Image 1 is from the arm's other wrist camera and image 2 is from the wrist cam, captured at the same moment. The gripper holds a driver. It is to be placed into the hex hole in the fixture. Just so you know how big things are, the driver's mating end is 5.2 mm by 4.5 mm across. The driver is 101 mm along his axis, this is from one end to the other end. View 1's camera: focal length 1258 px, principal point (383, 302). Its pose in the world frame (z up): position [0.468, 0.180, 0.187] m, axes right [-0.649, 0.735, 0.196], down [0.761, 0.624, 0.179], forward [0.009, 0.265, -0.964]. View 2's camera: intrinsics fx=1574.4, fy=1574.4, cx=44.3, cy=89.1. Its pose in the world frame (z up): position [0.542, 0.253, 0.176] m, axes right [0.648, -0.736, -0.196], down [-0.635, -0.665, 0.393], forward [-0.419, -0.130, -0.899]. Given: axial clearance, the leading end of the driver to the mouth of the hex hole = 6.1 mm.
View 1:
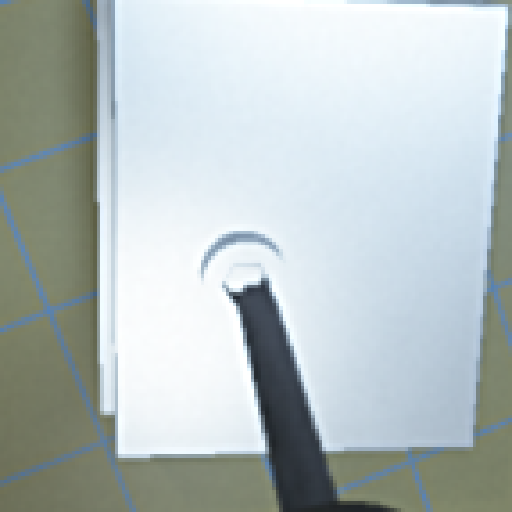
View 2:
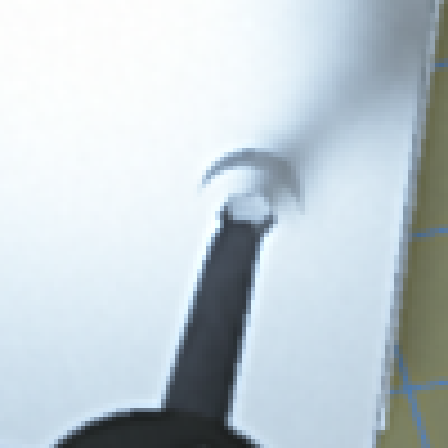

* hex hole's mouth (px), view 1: (246, 285)
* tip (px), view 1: (256, 299)
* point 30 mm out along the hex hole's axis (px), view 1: (273, 368)
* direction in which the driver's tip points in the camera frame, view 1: [-0.19, -0.37, 0.91]
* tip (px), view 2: (236, 239)
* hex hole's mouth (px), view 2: (246, 218)
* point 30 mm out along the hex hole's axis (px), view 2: (221, 344)
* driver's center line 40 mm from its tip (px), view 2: (198, 399)
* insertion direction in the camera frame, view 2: [0.19, -0.28, 0.94]
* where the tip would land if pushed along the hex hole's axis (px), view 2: (240, 217)
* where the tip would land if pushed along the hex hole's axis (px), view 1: (251, 285)
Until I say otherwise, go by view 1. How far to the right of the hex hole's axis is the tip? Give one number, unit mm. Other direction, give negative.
+1
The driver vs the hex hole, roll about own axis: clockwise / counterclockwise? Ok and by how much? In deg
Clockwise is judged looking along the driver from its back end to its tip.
counterclockwise, 3°
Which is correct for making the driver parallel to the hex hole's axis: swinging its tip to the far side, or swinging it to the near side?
far side
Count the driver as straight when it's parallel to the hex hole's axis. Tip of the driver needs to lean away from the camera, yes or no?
Yes
